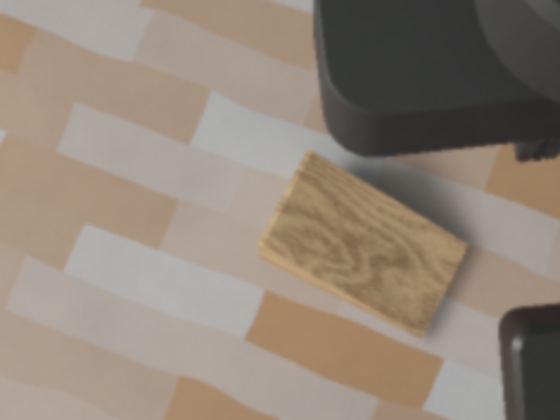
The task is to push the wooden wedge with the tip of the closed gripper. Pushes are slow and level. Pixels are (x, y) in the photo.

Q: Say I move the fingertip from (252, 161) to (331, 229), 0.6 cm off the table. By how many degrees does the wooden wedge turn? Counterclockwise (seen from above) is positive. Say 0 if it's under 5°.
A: 0
